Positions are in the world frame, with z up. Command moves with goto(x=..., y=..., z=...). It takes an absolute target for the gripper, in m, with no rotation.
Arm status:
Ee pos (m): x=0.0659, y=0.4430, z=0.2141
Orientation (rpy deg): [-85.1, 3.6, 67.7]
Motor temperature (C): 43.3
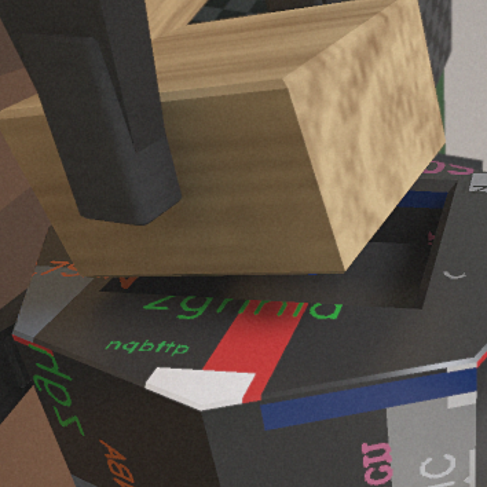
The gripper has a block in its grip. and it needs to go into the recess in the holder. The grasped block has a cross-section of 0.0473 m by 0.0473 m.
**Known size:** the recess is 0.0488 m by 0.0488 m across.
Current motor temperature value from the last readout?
43.3 C
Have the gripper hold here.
goto(x=0.0659, y=0.4430, z=0.2141)
